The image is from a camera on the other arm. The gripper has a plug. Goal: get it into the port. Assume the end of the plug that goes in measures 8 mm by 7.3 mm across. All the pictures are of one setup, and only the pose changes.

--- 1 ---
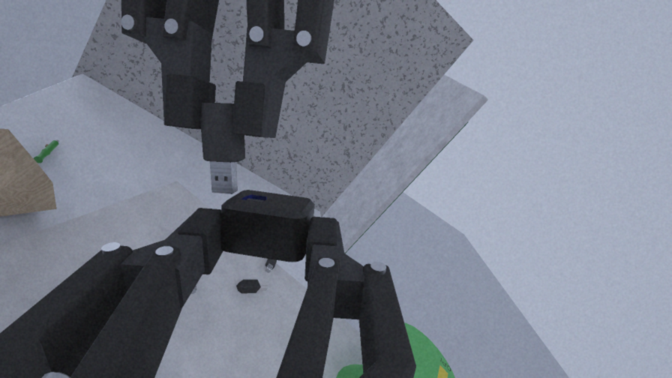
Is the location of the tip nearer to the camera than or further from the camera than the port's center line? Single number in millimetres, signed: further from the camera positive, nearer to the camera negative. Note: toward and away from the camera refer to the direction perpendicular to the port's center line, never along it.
4.2
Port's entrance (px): [255, 198]

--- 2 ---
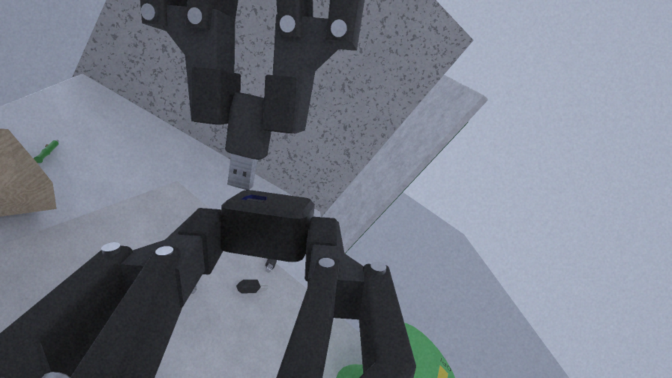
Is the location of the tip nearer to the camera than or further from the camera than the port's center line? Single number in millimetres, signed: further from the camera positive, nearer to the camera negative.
-0.4
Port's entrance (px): [255, 198]

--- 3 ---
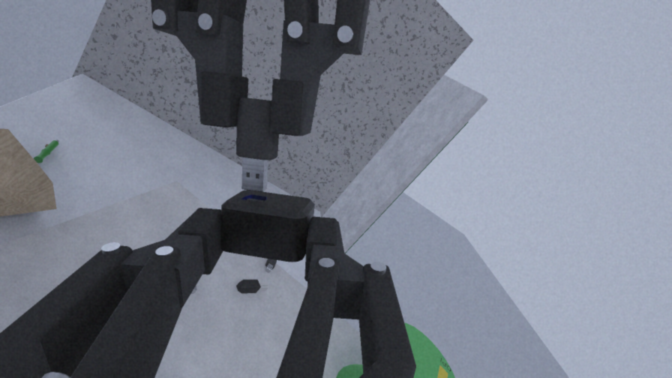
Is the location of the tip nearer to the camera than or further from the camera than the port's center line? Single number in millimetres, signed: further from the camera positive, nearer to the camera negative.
0.0
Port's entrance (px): [255, 198]

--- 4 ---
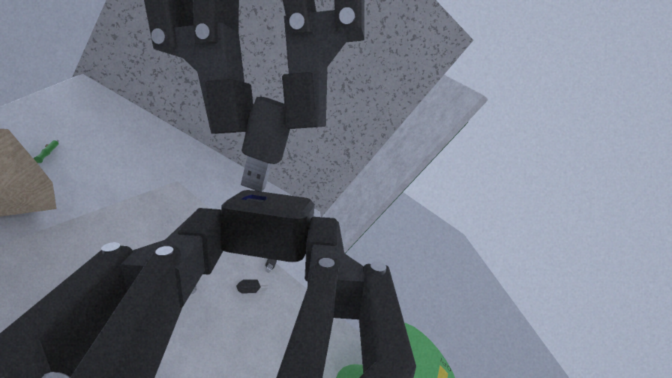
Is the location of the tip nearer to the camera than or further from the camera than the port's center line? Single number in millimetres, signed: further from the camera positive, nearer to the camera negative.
1.5
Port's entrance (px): [255, 198]

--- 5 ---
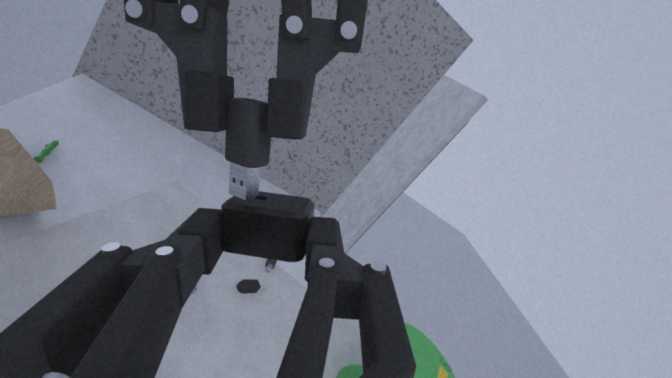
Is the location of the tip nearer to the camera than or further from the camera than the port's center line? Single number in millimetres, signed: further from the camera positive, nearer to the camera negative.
-8.2
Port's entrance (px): [255, 198]

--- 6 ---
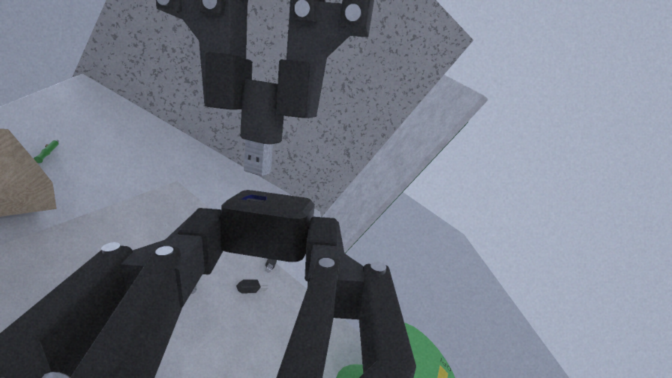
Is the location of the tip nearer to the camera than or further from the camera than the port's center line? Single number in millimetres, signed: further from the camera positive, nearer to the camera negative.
1.1
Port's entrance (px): [255, 198]

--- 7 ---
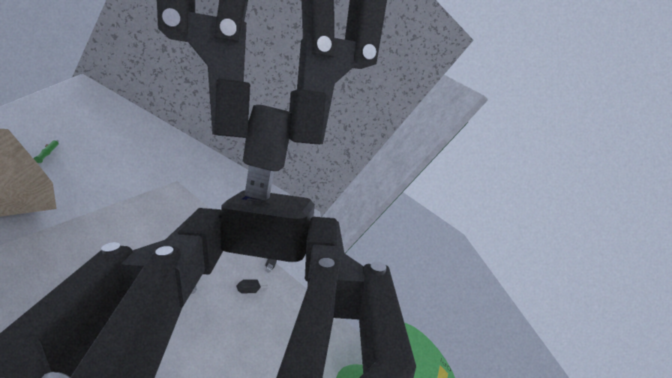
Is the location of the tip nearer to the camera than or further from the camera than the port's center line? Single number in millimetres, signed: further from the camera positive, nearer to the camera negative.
-1.8
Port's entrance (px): [255, 198]
